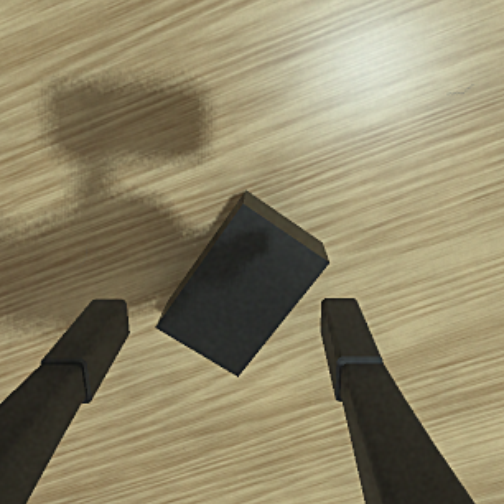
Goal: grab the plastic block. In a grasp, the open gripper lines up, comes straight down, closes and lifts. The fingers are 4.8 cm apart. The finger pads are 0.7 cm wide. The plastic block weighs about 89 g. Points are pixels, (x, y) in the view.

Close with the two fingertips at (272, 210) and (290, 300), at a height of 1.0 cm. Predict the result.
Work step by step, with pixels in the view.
Way in: a finger hits the plastic block at (262, 220).
Answer: A finger hits the plastic block on the way in.
